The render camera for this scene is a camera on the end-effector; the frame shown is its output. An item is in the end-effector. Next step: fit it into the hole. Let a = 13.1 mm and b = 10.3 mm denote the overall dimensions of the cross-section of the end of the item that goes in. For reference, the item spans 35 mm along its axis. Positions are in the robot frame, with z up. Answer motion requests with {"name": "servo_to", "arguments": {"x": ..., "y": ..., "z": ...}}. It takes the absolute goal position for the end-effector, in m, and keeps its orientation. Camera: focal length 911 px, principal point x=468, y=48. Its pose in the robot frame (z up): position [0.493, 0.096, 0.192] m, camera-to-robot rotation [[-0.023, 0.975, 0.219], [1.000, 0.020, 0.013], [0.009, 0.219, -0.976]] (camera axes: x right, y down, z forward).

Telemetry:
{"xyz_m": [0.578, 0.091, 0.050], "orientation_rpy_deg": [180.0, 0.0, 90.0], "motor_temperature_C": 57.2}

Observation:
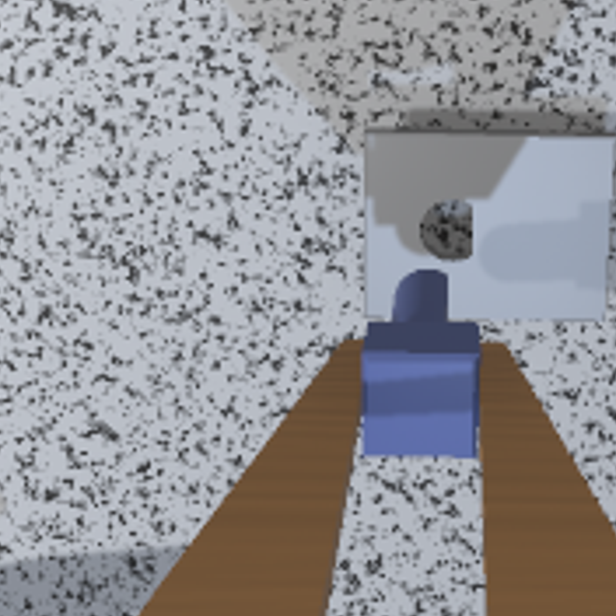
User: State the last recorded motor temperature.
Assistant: 57.2 C
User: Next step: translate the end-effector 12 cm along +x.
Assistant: {"name": "servo_to", "arguments": {"x": 0.698, "y": 0.091, "z": 0.050}}
